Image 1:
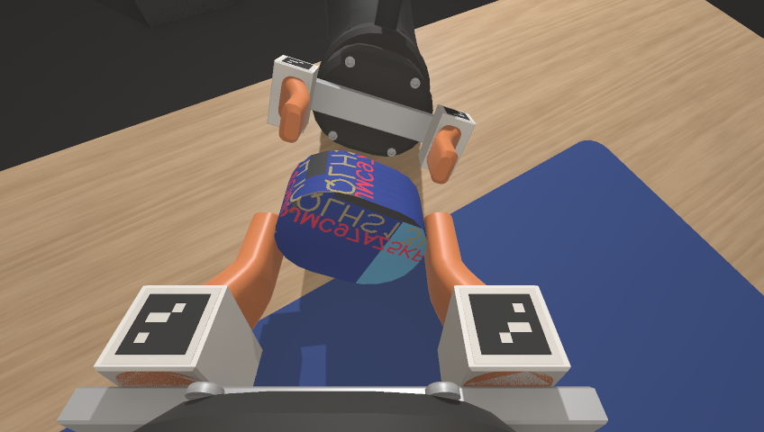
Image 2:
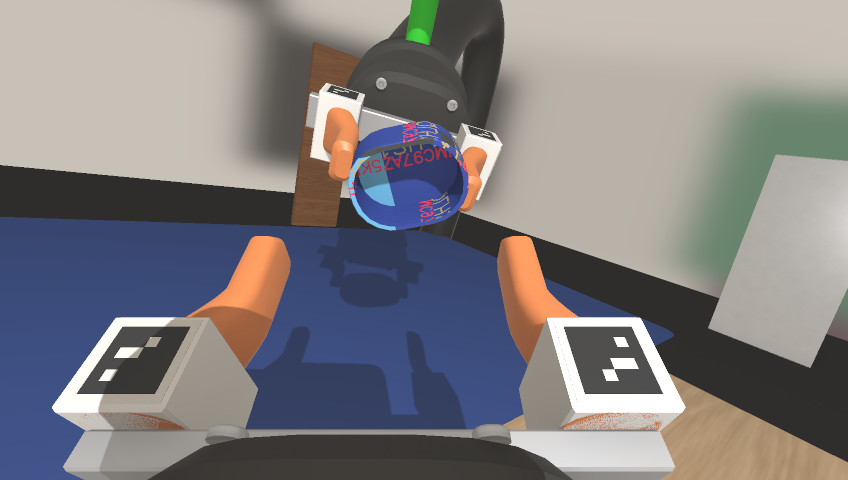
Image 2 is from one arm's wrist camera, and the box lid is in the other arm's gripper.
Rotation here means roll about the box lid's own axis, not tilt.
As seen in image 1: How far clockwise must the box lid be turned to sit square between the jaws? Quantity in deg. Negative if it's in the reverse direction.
-27
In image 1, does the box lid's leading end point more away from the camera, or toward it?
Away
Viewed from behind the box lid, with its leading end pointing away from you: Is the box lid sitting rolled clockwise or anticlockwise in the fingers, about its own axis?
Clockwise
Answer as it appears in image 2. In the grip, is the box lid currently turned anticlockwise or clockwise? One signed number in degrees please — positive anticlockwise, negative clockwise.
27
